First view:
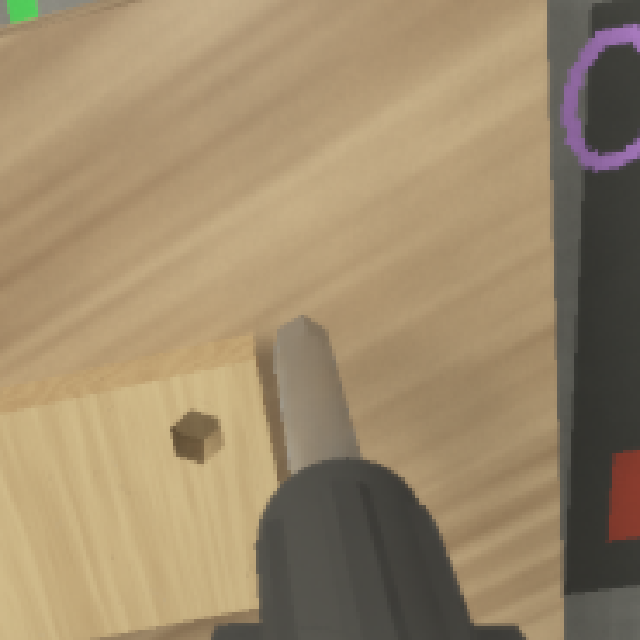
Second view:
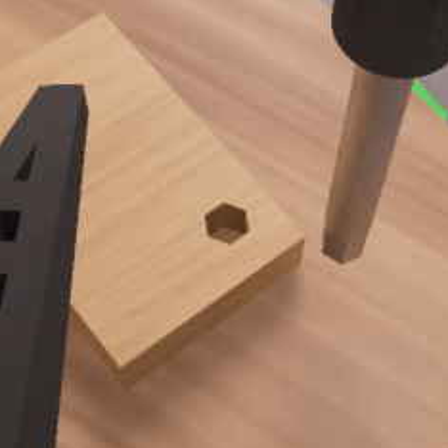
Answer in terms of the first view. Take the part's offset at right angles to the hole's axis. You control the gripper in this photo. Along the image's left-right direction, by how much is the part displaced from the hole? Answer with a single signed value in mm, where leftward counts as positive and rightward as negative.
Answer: -17.0 mm
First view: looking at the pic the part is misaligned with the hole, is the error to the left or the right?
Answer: to the right
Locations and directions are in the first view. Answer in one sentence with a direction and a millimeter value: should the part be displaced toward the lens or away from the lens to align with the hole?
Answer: It should be displaced 14.6 mm away from the lens.
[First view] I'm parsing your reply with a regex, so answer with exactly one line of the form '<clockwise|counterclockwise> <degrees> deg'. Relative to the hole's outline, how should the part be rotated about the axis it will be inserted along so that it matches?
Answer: counterclockwise 13 deg
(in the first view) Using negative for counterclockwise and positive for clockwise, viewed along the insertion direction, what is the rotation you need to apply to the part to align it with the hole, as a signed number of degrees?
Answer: -13°
